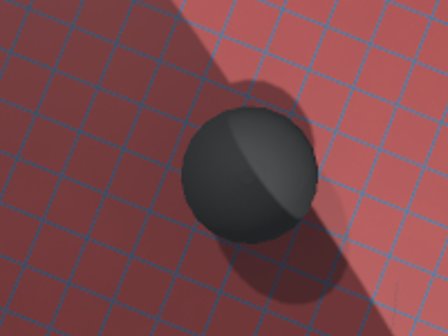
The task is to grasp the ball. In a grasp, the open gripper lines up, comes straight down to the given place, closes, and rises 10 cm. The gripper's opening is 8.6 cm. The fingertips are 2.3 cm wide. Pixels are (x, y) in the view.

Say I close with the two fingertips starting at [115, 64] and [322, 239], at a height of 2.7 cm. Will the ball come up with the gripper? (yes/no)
yes
